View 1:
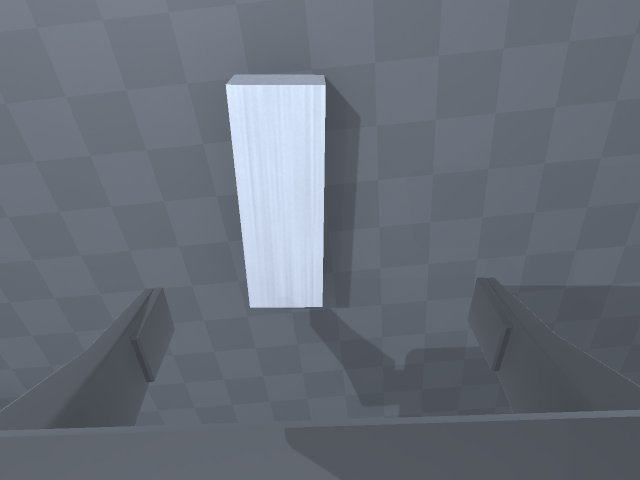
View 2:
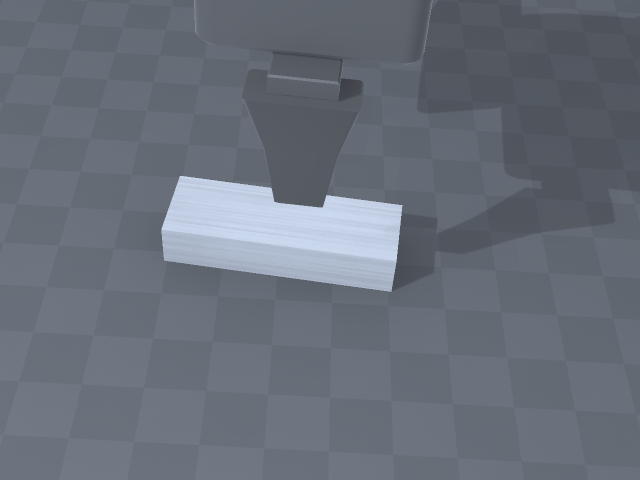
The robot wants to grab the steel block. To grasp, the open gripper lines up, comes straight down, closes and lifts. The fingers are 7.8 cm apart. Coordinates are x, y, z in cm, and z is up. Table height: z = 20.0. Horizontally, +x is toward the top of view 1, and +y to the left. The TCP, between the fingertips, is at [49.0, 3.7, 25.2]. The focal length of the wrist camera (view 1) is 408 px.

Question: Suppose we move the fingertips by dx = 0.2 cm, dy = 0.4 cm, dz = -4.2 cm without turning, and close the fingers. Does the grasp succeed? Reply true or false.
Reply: true

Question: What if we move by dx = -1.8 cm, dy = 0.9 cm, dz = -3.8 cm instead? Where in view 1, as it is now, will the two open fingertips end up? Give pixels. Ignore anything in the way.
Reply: [186, 275] and [402, 268]

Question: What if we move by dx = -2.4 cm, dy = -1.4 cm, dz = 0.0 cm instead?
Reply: [234, 371] and [502, 362]

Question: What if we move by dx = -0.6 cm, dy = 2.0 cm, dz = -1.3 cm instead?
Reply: [118, 294] and [384, 285]

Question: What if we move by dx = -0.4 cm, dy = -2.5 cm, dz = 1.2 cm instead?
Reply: [261, 352] and [587, 341]

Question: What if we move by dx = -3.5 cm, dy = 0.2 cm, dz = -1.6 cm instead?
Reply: [198, 355] and [430, 348]

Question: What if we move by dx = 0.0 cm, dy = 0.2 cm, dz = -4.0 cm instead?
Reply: [197, 229] and [424, 222]

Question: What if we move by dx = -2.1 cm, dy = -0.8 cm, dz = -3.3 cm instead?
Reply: [232, 290] and [452, 283]
